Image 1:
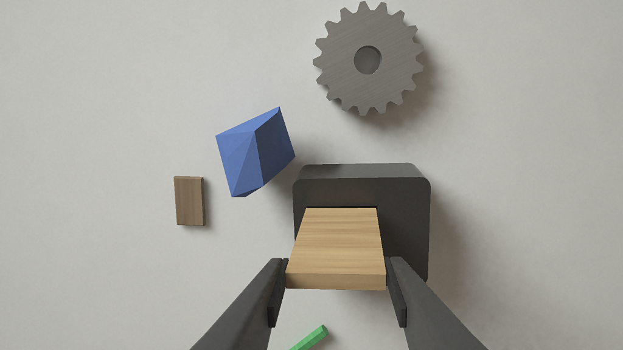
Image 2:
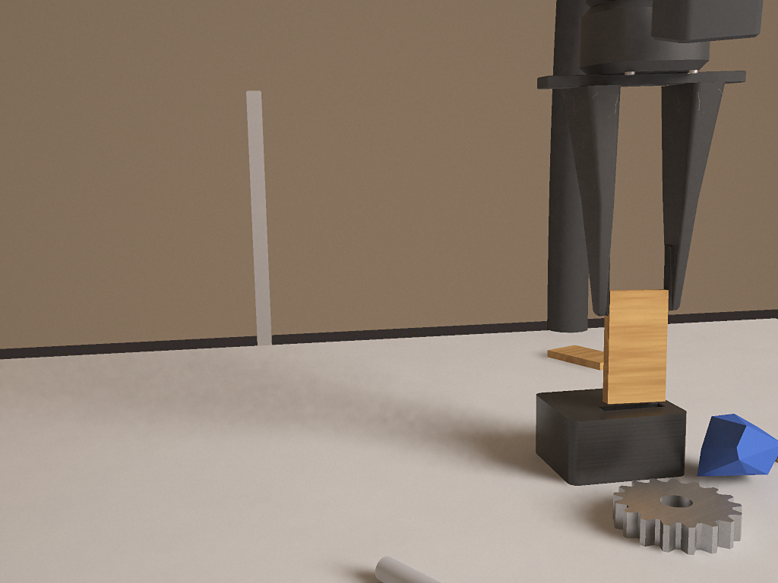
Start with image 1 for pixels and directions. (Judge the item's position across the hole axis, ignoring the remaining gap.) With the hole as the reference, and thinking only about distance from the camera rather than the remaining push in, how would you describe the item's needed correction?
Further from the camera
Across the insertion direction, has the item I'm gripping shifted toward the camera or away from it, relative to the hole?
It has shifted toward the camera.
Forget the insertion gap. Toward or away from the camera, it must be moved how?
Away from the camera
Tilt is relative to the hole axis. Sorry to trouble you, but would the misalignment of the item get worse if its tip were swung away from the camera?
No
